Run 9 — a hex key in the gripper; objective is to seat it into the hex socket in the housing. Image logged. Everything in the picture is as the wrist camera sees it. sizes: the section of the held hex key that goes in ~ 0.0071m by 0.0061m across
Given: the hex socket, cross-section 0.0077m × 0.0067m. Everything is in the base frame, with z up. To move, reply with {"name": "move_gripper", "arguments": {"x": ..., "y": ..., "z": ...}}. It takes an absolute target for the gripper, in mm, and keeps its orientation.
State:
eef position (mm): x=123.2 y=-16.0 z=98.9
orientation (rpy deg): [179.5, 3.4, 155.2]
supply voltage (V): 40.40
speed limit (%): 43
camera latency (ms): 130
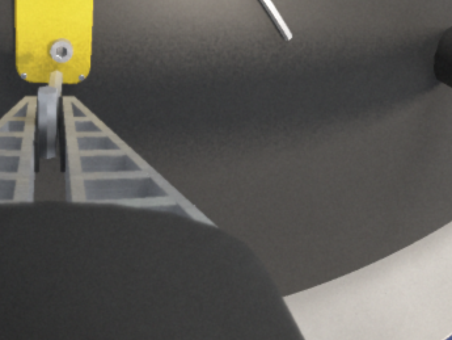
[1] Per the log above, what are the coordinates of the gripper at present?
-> x=123.2 y=-16.0 z=98.9
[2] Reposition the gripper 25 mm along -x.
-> {"name": "move_gripper", "arguments": {"x": 98.2, "y": -16.0, "z": 98.9}}
